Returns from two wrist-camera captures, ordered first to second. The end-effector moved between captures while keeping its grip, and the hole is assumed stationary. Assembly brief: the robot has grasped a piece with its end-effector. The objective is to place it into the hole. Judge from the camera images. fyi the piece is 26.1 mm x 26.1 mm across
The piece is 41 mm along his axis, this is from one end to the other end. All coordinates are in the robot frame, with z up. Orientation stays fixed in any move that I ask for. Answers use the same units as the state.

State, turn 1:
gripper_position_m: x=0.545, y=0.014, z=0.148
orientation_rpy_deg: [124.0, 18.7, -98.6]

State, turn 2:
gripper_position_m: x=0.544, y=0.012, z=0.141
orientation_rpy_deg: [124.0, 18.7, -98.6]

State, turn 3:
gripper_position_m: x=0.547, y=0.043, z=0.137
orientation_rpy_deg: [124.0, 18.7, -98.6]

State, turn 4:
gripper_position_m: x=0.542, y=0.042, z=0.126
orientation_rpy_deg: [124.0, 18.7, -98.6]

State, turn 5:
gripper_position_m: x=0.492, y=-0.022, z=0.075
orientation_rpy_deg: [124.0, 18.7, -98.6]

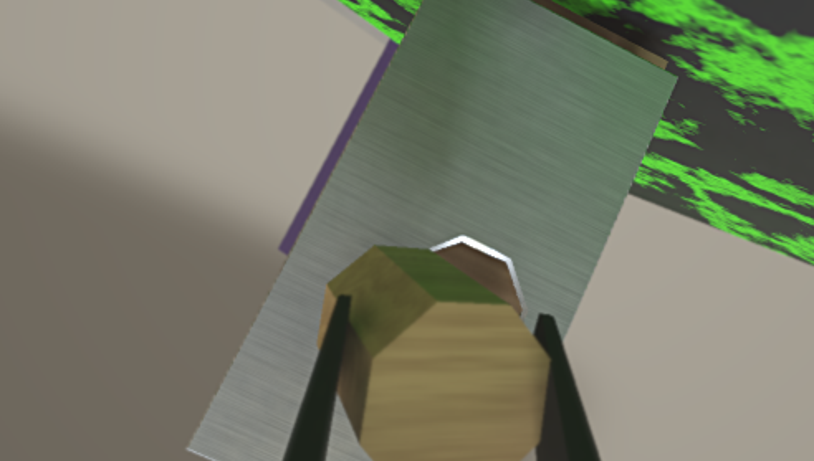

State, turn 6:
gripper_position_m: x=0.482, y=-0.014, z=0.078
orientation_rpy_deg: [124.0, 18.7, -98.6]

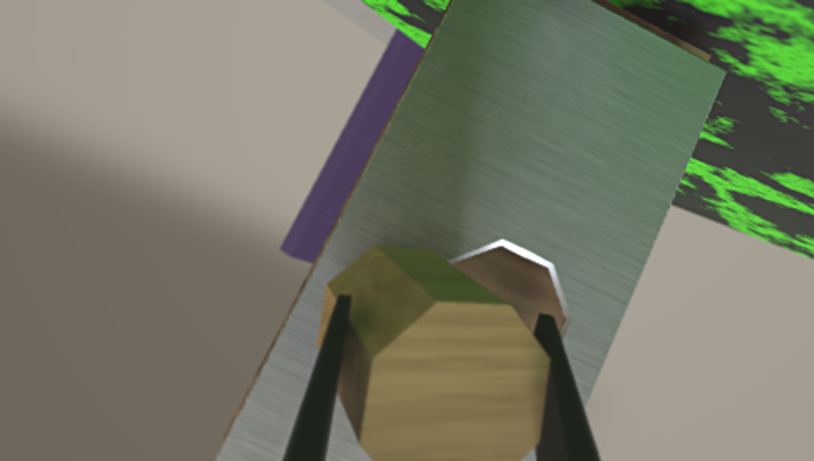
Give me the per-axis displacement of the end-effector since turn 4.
x=-0.060, y=-0.056, z=-0.048
